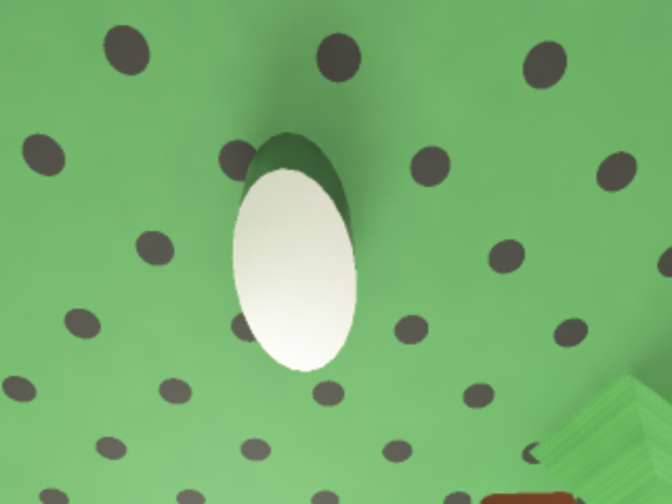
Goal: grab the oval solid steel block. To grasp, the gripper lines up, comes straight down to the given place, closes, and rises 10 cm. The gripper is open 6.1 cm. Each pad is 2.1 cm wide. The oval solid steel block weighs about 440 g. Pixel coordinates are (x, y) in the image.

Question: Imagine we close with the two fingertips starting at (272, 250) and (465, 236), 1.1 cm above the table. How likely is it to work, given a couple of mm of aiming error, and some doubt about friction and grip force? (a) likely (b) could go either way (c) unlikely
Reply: c
